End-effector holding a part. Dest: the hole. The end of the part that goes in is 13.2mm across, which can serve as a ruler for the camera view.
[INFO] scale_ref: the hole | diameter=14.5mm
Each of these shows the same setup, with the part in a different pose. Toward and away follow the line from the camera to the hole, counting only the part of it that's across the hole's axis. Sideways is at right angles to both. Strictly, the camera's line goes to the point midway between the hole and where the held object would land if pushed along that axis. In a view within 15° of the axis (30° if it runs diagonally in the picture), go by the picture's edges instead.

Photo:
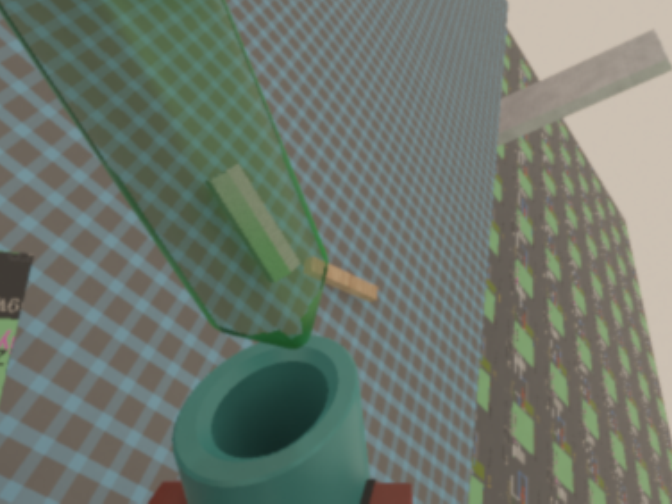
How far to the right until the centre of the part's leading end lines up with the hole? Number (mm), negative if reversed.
-4
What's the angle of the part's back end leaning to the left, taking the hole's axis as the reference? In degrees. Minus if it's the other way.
+10.3
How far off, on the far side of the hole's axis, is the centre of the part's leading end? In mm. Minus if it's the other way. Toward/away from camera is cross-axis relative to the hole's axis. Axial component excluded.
-4
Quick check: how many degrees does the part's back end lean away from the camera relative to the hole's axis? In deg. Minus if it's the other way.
-11.6
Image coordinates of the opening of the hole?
(270, 397)
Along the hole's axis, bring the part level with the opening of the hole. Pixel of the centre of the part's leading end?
(309, 408)

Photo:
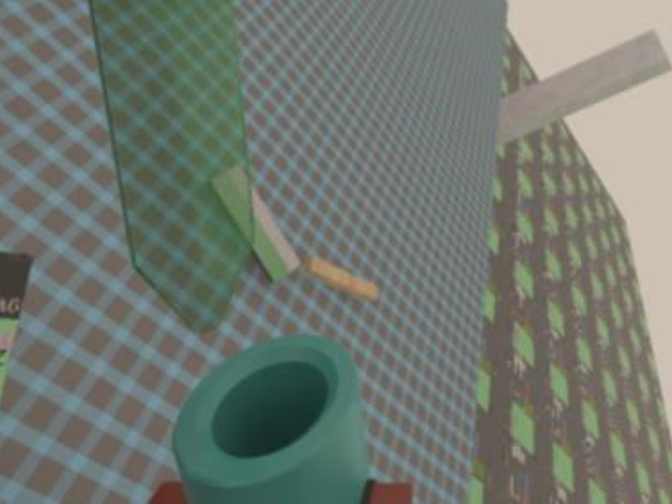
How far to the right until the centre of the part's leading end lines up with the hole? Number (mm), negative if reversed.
+5
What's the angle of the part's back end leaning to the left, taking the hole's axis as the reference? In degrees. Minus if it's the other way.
-3.8
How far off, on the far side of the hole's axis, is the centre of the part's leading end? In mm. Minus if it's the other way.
+5
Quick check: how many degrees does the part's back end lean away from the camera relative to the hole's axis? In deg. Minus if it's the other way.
+3.0
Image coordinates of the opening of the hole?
(270, 397)
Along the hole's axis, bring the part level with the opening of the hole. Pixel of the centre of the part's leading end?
(222, 391)

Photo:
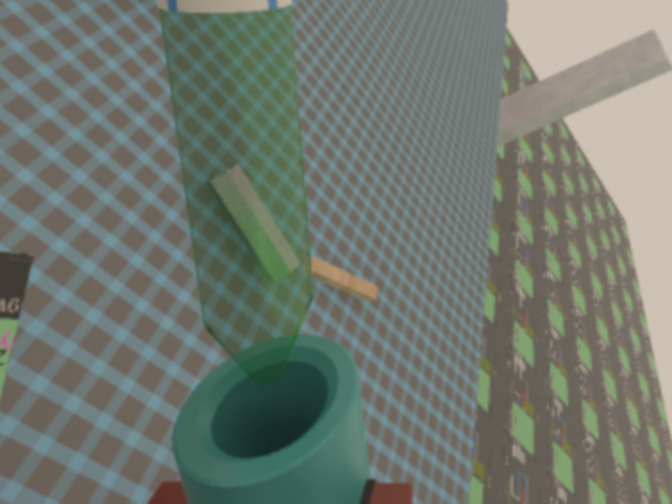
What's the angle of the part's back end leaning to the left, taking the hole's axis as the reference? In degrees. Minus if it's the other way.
-3.3
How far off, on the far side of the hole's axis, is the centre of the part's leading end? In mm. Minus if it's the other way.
+2
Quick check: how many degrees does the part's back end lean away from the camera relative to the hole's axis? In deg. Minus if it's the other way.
+3.5
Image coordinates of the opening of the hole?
(270, 397)
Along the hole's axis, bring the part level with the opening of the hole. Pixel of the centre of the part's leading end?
(269, 383)

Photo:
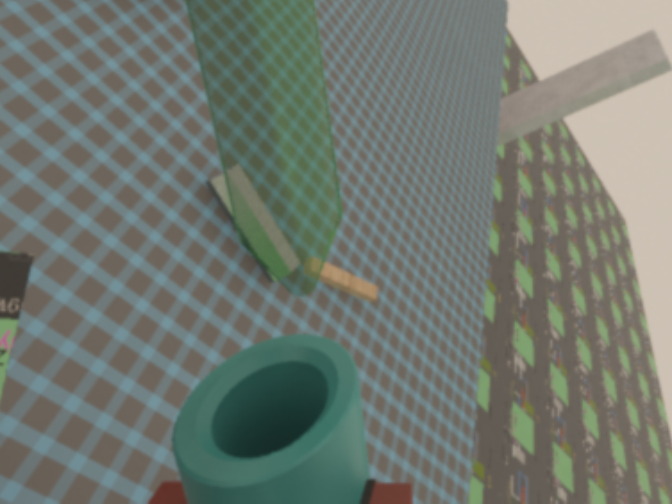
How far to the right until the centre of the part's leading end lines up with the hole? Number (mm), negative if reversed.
-6
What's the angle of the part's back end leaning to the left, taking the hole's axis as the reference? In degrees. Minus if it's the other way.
+1.0
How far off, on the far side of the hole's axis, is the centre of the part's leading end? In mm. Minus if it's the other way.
+7
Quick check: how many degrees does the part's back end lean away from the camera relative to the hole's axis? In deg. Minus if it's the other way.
-2.0
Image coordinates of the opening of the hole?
(270, 397)
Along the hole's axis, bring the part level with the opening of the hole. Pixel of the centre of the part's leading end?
(311, 343)

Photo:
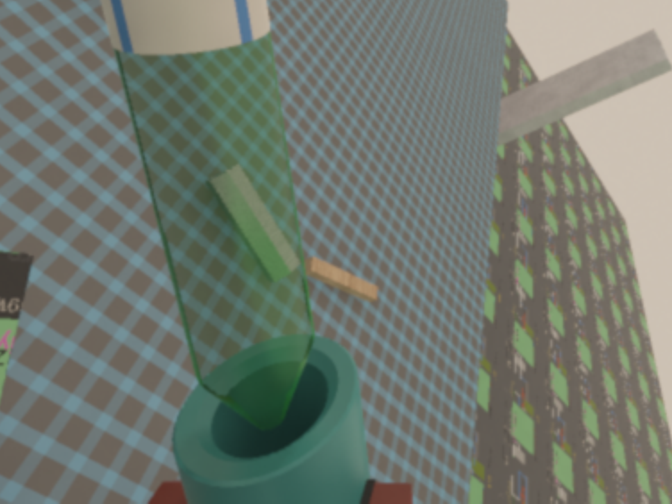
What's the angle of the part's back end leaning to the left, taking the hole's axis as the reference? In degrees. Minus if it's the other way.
0.0
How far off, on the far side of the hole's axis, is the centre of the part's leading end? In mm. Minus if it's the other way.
-3
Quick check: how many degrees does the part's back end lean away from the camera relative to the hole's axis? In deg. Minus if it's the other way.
0.0
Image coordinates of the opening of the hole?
(270, 397)
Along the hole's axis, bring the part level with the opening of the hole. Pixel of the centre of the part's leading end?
(271, 419)

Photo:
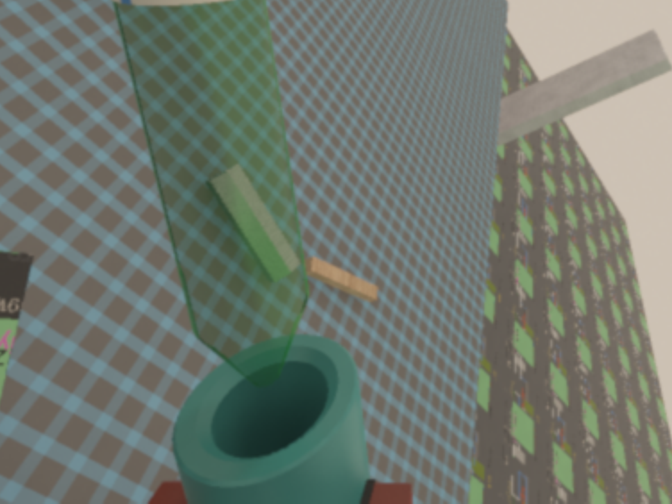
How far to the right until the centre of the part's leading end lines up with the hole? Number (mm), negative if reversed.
0
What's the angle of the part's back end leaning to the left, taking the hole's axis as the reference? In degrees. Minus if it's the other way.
0.0
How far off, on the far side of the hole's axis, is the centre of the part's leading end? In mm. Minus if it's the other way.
0
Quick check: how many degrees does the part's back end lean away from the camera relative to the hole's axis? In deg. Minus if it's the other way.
0.0
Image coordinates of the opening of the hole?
(270, 397)
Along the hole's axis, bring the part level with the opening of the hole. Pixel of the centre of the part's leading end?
(270, 397)

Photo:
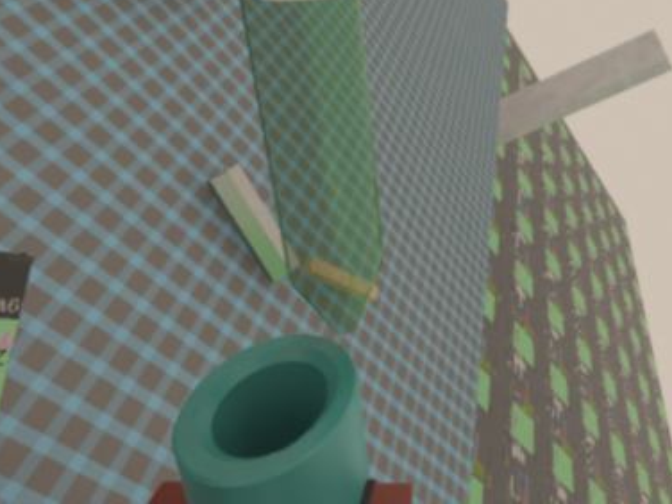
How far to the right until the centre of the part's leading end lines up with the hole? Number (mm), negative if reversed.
-11
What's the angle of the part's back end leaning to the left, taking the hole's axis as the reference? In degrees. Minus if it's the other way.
+0.6
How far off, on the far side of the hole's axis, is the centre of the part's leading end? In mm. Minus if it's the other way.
+6
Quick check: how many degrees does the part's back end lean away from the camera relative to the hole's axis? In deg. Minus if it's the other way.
-0.6
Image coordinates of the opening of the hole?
(270, 397)
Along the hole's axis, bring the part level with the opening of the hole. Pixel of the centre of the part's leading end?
(347, 338)

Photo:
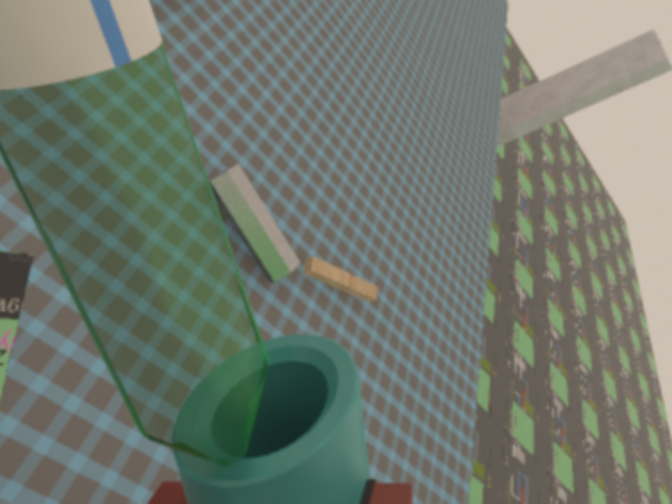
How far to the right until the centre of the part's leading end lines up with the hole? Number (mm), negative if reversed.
+5
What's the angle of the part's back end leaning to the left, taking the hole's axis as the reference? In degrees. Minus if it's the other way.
+5.2
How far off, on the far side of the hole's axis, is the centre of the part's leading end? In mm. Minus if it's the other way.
-6
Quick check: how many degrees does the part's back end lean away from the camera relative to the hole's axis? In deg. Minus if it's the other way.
-0.4
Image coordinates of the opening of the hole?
(270, 397)
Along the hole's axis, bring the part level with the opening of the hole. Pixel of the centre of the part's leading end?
(233, 454)
